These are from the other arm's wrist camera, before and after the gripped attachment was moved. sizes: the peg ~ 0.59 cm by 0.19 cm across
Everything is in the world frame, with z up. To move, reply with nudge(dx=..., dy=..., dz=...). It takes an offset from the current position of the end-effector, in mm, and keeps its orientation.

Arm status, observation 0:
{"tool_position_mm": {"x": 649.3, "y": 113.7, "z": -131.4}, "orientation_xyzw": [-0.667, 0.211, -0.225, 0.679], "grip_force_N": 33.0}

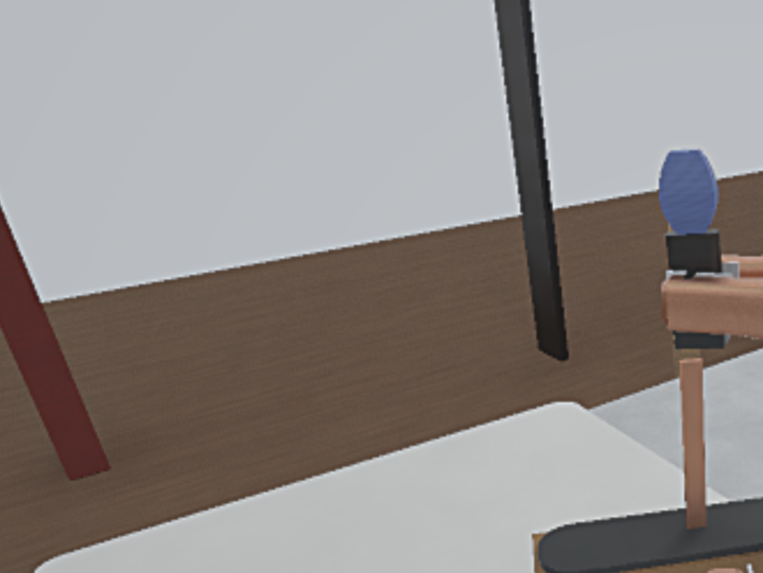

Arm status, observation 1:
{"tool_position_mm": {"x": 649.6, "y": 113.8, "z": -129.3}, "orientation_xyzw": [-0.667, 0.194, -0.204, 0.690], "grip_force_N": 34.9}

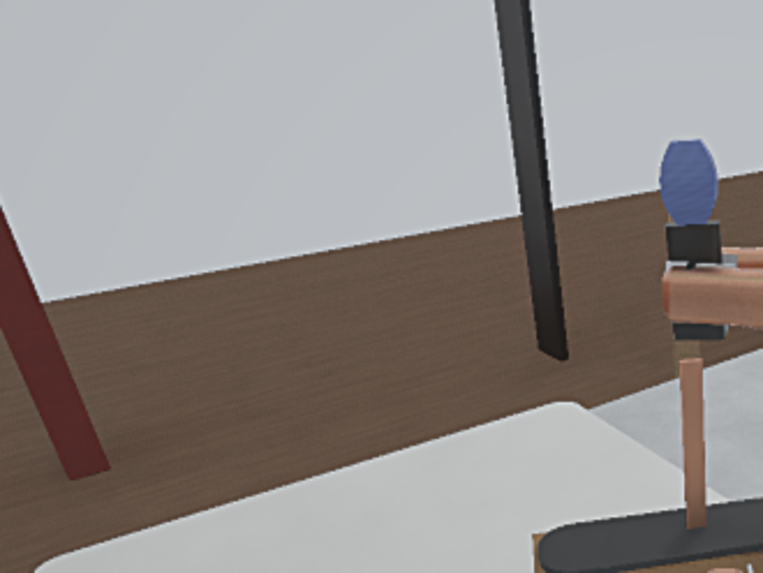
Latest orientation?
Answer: [-0.667, 0.194, -0.204, 0.690]

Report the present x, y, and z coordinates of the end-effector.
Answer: {"x": 649.6, "y": 113.8, "z": -129.3}
